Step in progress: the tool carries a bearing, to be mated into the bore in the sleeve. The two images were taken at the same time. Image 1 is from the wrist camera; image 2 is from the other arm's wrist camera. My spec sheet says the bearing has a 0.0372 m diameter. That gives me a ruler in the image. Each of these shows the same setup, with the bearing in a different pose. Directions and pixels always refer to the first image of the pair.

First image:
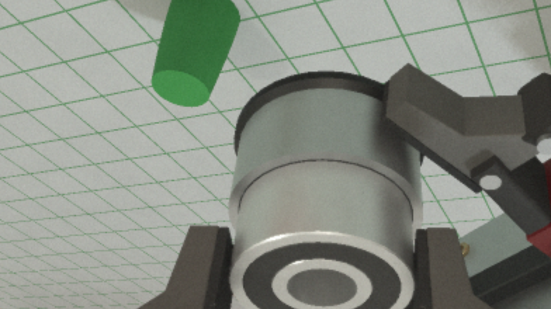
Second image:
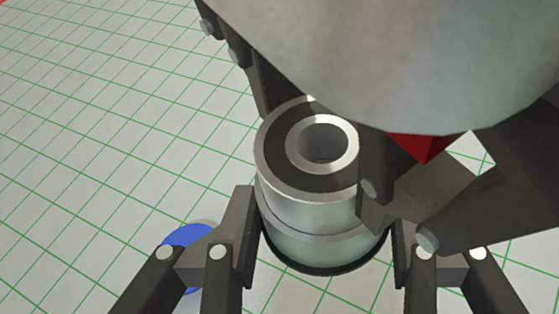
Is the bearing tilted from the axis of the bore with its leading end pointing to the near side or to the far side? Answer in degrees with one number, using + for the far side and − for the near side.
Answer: 0.0

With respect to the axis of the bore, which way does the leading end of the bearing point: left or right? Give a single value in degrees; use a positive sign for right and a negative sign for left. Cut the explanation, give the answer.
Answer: 0.0

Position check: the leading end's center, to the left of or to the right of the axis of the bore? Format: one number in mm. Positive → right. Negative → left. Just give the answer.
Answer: 0

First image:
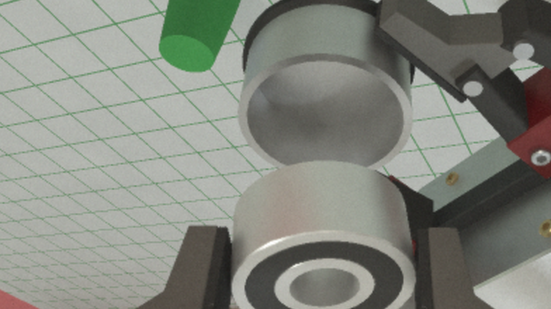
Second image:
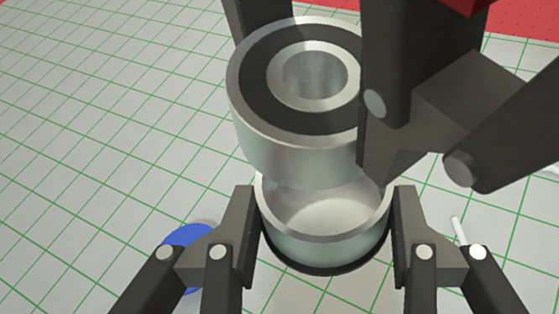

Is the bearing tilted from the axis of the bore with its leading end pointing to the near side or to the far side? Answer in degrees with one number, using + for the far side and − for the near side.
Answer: 0.8

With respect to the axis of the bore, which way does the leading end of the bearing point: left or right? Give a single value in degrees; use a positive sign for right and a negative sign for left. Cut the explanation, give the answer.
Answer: -5.6

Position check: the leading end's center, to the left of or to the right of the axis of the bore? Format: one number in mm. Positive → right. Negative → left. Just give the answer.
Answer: 0

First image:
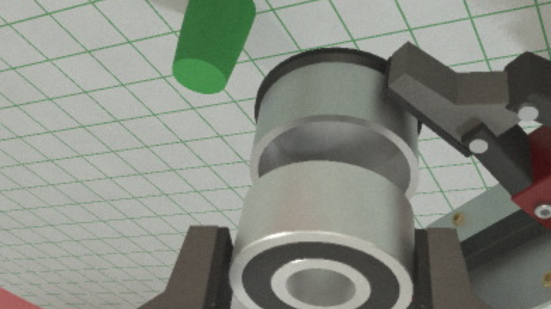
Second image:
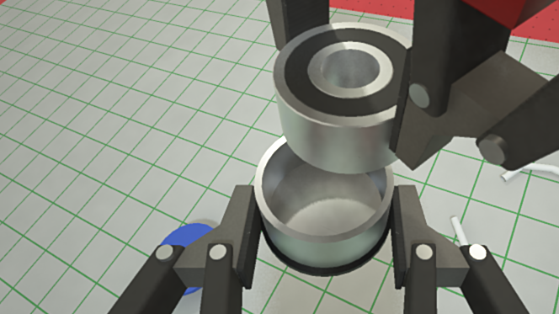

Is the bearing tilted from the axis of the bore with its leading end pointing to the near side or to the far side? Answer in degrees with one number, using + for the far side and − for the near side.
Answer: 0.0

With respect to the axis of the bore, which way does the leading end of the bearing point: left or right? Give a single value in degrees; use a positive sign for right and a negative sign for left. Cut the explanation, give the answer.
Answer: 1.5

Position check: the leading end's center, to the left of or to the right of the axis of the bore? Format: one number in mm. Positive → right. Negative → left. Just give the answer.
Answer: -1

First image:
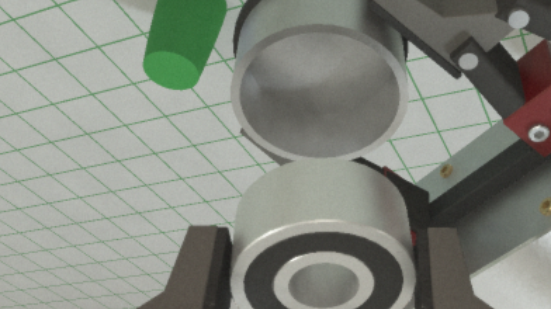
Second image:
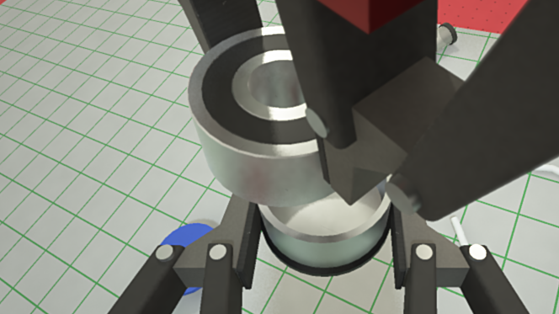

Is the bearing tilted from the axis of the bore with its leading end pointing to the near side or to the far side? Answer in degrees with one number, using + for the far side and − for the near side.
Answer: 3.4

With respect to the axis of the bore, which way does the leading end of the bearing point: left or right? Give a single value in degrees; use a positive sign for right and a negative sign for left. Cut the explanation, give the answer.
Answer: -2.0

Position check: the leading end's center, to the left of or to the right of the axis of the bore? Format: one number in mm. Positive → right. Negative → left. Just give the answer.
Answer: 1
